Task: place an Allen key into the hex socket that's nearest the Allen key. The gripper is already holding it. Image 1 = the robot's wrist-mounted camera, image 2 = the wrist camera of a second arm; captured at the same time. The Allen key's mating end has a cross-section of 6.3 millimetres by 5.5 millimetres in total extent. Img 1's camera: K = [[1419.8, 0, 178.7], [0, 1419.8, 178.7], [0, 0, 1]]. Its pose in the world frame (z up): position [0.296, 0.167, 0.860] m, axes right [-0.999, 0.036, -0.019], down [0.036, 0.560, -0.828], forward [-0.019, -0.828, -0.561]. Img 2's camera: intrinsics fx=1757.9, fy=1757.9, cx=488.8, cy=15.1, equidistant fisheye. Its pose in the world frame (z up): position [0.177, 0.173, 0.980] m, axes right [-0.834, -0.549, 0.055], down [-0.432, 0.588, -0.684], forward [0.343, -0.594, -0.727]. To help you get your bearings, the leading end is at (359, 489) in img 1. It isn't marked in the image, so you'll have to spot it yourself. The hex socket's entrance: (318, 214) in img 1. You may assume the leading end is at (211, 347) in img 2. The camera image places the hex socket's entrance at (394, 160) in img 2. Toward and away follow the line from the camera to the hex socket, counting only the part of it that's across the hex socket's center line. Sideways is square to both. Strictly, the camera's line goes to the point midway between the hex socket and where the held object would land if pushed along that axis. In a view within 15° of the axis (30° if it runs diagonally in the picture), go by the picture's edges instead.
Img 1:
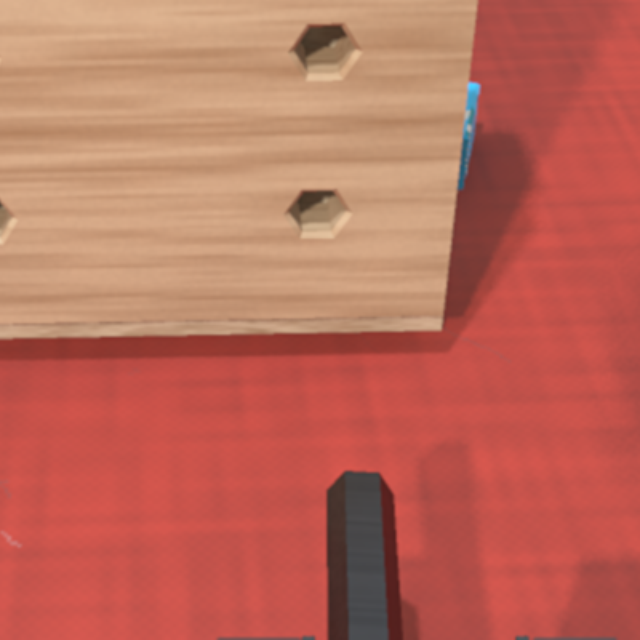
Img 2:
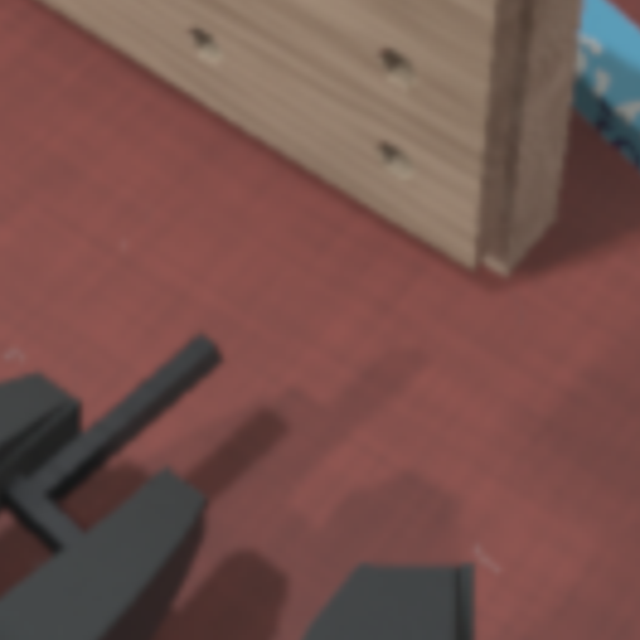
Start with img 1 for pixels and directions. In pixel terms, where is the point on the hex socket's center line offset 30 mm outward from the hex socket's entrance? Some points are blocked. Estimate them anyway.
(343, 384)
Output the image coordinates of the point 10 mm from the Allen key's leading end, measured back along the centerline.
(362, 572)
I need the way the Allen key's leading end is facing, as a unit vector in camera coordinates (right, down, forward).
[0.08, -0.55, 0.83]
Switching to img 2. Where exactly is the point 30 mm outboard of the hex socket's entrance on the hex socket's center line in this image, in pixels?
(274, 283)
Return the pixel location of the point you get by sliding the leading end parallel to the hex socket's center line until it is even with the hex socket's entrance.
(394, 159)
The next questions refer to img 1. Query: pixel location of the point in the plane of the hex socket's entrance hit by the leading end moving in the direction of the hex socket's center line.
(318, 212)
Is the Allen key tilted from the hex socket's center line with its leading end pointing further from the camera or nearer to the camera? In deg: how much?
1° further
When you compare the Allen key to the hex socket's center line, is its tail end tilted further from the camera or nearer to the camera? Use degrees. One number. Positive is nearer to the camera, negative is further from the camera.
1
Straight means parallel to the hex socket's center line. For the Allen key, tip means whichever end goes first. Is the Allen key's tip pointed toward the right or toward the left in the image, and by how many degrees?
Toward the right, 5°
